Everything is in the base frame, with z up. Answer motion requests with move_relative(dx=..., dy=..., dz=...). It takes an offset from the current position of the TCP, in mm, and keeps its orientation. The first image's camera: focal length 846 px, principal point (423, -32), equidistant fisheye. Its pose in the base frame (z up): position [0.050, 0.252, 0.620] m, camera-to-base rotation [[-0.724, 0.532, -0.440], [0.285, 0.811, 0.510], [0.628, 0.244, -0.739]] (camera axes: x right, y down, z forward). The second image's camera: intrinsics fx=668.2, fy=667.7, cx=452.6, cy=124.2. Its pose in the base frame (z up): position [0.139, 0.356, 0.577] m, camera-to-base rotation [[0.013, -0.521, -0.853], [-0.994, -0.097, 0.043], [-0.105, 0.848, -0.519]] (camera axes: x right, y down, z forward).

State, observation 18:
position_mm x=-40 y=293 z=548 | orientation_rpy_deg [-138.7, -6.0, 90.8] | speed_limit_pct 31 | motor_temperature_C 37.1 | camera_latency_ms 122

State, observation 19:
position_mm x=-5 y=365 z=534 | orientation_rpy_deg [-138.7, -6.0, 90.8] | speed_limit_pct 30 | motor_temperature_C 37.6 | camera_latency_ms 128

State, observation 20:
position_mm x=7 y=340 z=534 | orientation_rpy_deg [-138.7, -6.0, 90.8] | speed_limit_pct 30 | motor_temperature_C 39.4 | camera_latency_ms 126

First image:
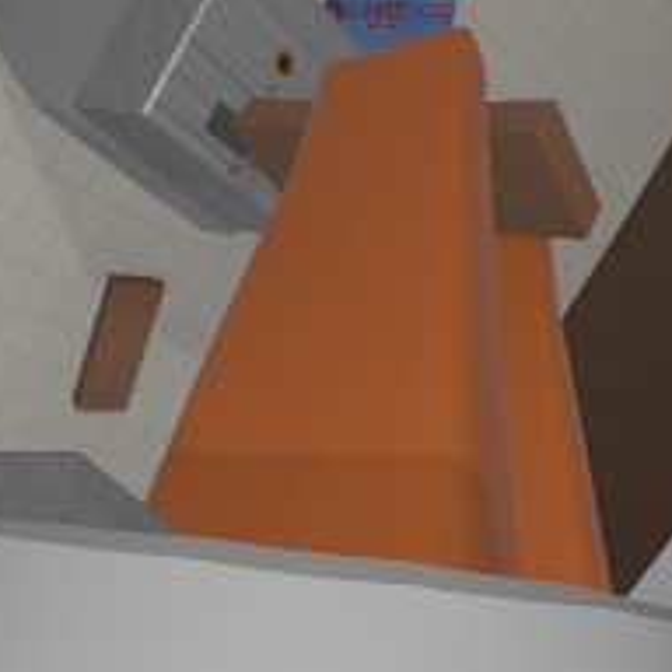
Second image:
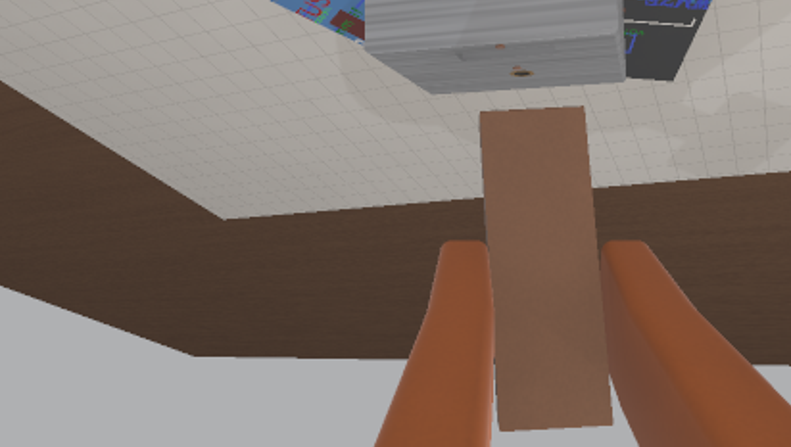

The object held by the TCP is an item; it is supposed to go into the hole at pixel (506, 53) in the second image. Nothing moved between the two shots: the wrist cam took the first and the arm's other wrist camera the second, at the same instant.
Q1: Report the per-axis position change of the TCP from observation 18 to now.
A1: x=47 y=47 z=-14

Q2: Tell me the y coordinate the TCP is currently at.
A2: 340
